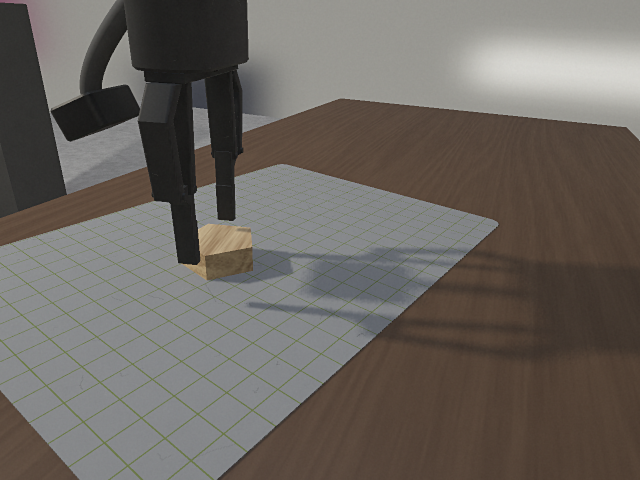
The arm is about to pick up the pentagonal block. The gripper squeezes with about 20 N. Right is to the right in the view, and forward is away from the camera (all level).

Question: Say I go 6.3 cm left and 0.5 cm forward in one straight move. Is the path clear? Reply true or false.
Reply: true
